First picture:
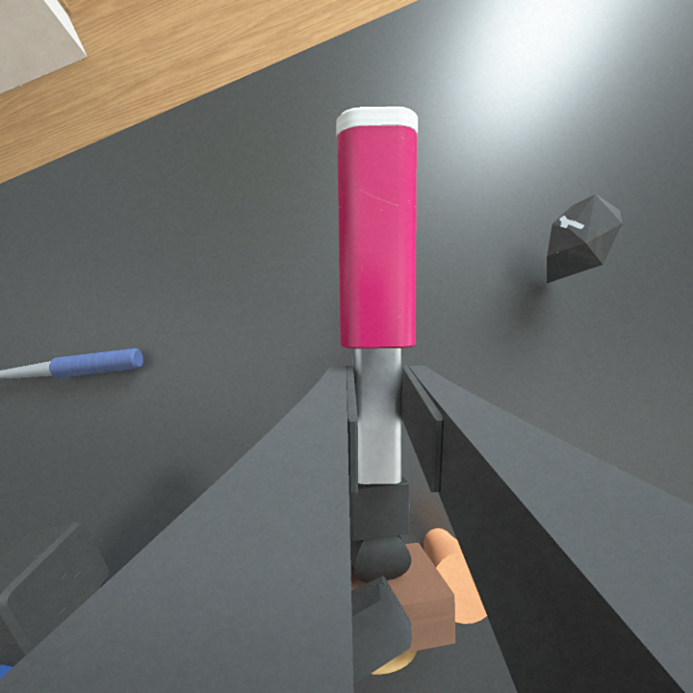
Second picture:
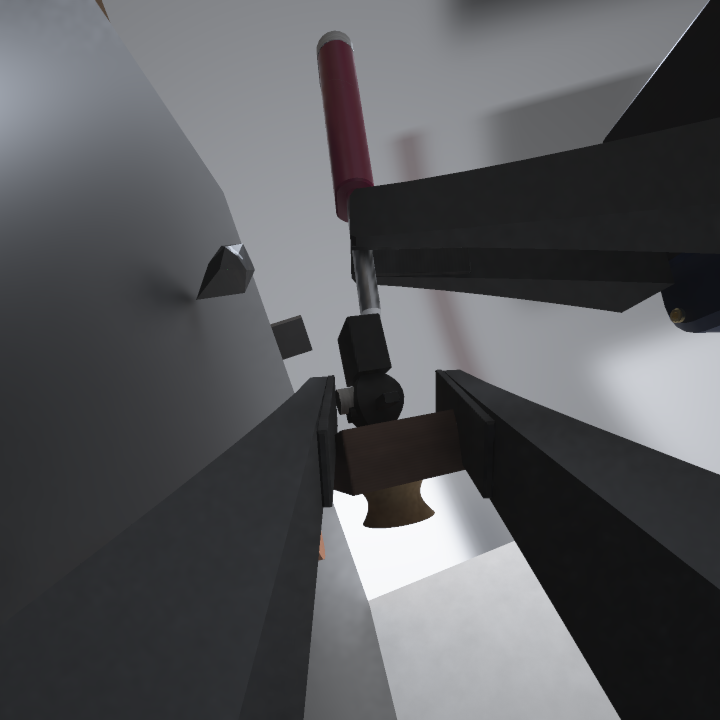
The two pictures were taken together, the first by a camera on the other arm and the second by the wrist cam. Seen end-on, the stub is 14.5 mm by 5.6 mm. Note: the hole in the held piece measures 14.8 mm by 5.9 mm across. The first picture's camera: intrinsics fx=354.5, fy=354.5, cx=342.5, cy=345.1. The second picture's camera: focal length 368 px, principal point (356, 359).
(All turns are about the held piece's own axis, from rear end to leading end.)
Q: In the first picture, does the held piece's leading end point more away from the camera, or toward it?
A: toward
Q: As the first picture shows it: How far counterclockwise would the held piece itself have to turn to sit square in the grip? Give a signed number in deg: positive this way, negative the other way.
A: -11
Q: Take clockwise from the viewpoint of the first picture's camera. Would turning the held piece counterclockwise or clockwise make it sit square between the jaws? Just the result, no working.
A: clockwise
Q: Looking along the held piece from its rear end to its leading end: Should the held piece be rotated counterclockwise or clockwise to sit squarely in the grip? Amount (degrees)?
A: counterclockwise, 11 deg
